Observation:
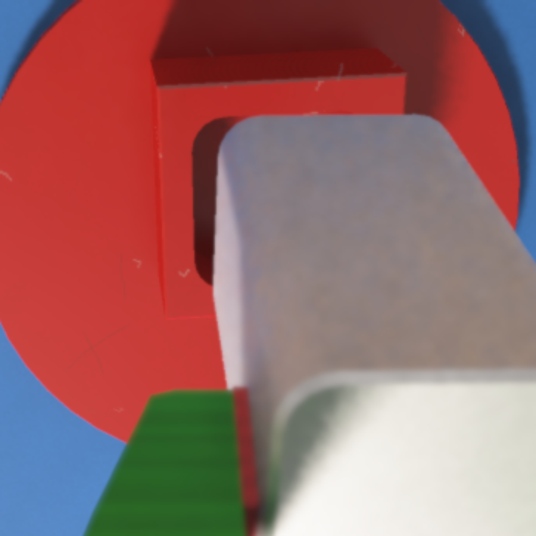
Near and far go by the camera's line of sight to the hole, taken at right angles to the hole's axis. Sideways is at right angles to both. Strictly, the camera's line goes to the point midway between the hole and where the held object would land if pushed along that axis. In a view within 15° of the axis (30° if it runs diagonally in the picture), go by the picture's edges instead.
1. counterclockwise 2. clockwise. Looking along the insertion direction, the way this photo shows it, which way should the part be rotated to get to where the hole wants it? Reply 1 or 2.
1
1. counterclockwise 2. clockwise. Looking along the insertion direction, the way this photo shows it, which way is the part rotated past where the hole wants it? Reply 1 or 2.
2
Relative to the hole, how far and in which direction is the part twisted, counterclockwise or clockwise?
It's twisted 2.2° clockwise.
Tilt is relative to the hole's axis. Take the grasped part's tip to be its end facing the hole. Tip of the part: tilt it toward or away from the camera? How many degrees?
Away, 4.6°
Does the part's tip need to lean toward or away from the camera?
It needs to lean away from the camera.
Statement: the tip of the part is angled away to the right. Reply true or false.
true
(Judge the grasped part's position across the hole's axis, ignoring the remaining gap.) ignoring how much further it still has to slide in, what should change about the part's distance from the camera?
make it farther
